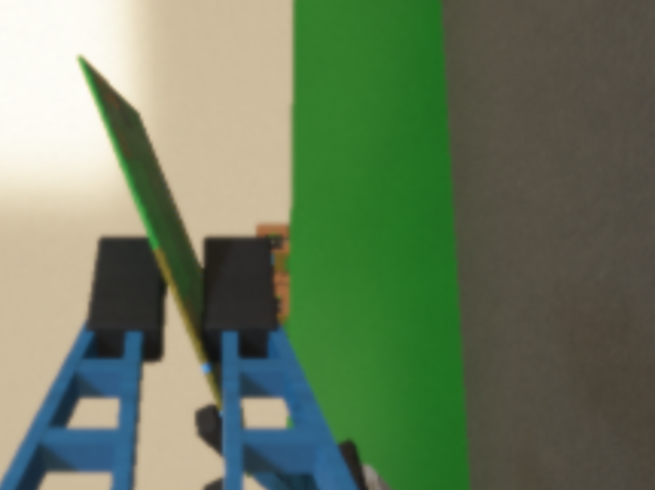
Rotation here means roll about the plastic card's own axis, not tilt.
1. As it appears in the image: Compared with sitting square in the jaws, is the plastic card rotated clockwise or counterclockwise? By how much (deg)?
22° counterclockwise
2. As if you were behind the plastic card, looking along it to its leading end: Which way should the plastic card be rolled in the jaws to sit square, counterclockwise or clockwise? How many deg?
22° clockwise
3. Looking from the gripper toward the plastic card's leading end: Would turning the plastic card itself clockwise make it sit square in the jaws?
yes
